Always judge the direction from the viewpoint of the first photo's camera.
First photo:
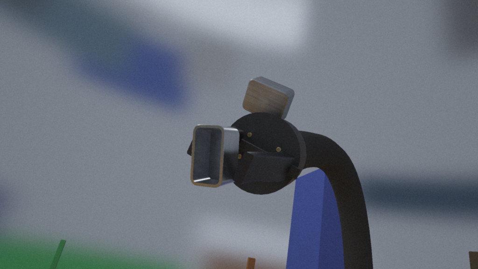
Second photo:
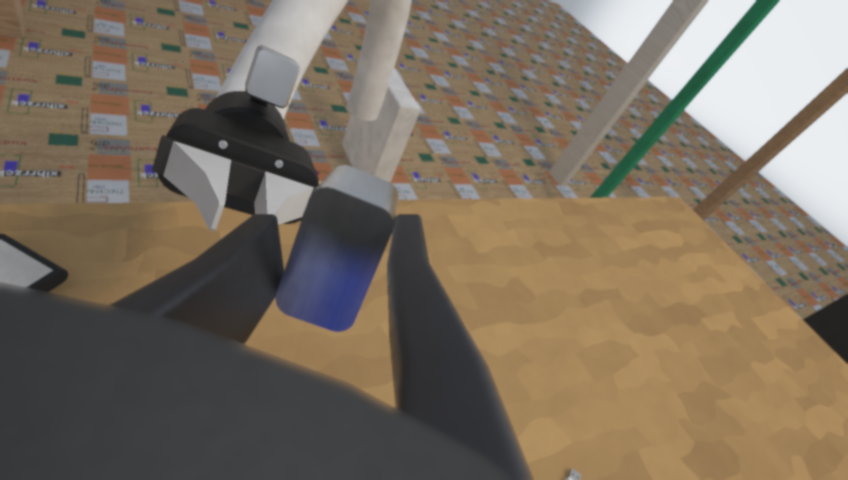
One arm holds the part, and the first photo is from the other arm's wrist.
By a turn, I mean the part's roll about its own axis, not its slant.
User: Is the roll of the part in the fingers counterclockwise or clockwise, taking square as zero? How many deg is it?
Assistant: counterclockwise, 23 deg
